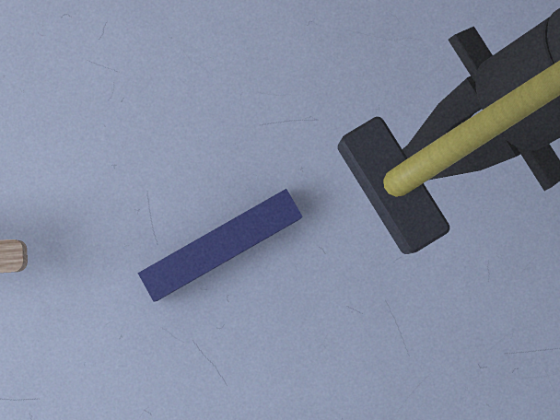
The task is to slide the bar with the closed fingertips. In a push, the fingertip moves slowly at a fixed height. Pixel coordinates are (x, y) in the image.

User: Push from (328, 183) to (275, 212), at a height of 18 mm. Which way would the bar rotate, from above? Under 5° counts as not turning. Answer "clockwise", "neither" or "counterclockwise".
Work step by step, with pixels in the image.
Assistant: In the image, it goes mostly left.
The center of mass is at (221, 245).
The push's line passes through the center of mass.
Pushing left, through the center of mass, slides it with almost no turn.
Answer: neither
